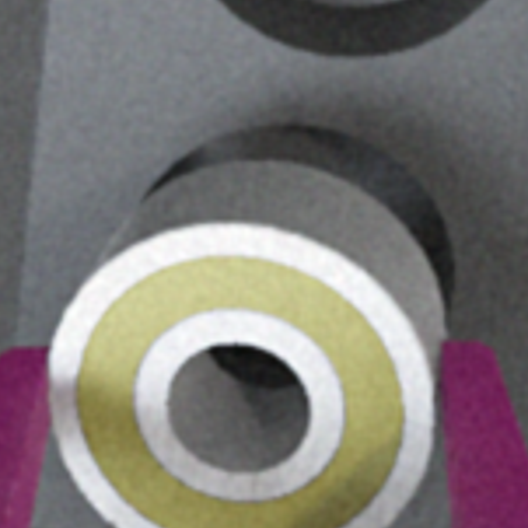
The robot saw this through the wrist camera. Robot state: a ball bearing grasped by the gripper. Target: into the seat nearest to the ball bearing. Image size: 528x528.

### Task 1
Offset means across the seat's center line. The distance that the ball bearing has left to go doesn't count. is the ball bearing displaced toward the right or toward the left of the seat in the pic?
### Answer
toward the left
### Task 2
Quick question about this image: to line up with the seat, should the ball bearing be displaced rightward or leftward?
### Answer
It should be displaced rightward.
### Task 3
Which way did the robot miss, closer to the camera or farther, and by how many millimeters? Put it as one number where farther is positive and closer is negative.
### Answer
-2.2 mm
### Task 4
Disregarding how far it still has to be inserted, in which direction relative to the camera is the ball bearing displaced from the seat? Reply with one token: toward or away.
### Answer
toward
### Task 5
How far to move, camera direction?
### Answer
2.2 mm away from the camera.
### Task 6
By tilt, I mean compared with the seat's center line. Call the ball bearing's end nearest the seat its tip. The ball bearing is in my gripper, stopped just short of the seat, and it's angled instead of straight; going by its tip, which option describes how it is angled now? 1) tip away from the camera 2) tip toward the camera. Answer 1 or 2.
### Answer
1
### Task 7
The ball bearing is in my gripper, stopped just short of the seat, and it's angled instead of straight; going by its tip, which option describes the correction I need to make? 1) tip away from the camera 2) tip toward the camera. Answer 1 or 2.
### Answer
2
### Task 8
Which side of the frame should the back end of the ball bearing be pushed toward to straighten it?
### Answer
Right
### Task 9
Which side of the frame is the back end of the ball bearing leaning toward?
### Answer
Left
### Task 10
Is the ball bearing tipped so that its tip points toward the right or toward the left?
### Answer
Its tip points toward the right.
